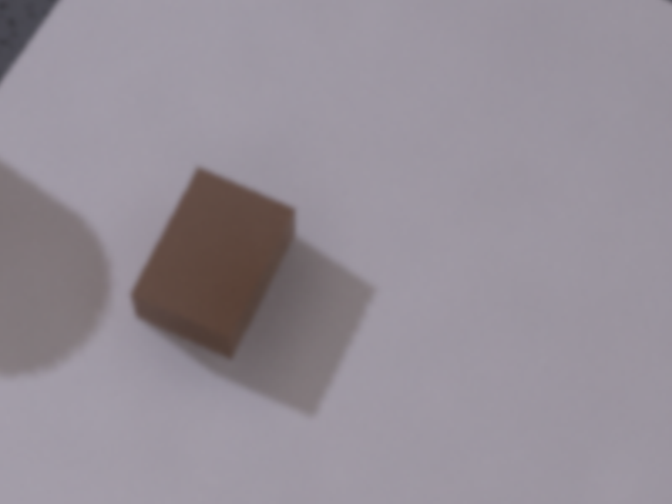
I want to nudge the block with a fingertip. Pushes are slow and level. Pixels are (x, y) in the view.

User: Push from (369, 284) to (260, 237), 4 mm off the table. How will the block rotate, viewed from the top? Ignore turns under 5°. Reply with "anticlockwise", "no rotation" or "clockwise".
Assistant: anticlockwise
